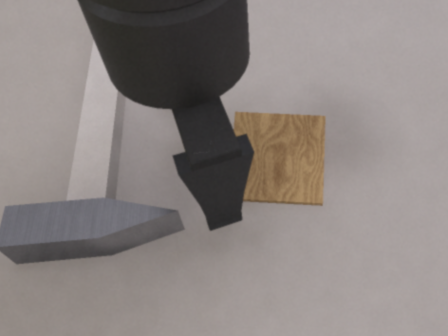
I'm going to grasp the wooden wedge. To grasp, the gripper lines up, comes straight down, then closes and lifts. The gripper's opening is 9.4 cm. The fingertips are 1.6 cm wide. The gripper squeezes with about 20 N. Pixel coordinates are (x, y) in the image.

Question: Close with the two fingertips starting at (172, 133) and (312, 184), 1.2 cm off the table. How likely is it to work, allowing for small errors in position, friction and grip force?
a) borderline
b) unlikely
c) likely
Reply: b
